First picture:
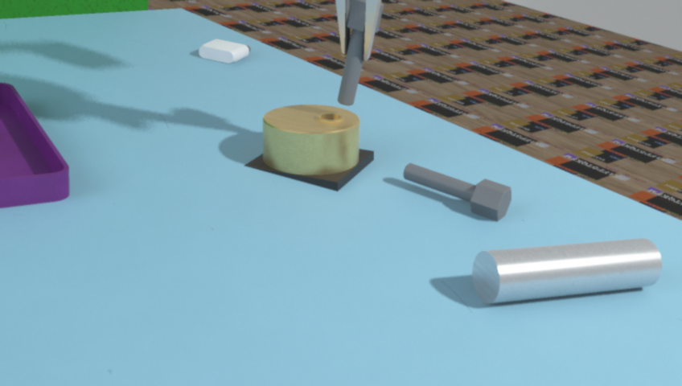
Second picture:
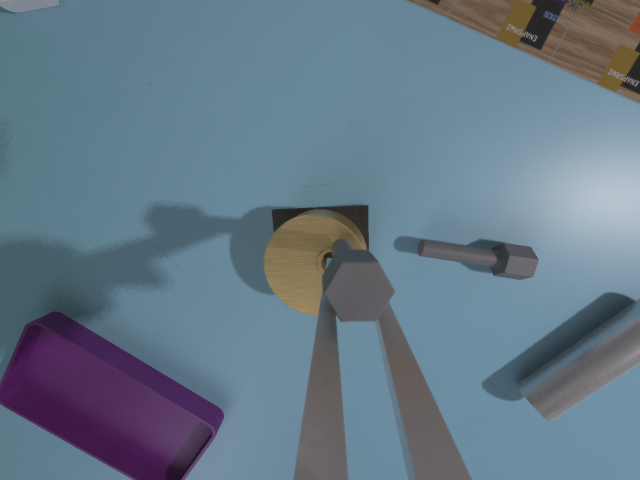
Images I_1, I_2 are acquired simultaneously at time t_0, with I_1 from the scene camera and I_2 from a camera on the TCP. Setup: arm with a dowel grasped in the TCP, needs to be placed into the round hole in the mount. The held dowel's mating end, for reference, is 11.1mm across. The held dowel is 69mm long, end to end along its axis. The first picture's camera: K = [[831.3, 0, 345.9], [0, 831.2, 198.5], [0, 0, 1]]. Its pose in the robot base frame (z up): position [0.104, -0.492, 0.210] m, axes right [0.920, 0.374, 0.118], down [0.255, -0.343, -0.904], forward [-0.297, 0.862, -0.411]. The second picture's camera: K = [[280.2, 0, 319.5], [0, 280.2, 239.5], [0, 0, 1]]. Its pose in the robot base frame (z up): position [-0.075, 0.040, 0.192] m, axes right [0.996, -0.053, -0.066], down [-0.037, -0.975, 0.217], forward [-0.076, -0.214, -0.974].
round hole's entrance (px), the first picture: (330, 116)
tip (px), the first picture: (345, 103)
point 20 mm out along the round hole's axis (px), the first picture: (330, 86)
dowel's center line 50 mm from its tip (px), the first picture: (361, 29)
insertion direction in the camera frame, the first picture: [-0.03, 0.92, 0.38]
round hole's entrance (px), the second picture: (332, 263)
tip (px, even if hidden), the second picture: (341, 248)
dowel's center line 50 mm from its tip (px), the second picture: (351, 274)
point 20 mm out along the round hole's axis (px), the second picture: (328, 274)
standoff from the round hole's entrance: 7.2 mm
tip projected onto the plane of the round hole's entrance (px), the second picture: (342, 245)
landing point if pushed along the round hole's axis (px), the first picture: (344, 113)
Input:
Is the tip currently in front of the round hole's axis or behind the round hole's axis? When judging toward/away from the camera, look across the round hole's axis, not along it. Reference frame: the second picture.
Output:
in front
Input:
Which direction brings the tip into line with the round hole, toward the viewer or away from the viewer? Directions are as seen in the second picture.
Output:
away
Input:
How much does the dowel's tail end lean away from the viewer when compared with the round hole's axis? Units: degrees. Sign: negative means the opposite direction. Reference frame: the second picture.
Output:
-6
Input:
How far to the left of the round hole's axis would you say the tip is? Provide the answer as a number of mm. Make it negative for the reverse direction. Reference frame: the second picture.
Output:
-1.7
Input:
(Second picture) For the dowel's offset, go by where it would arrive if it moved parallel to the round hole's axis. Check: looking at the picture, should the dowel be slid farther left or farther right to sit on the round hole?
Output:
Farther left
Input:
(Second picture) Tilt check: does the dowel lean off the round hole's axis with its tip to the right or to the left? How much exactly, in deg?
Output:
left, 8°
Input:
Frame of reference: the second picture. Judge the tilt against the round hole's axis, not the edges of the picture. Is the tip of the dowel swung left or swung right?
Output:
It's swung left.
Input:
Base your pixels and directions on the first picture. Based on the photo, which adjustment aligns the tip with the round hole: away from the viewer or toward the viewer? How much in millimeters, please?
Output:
toward, 7.7 mm
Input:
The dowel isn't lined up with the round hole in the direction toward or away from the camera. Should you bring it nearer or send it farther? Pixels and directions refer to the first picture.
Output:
Nearer
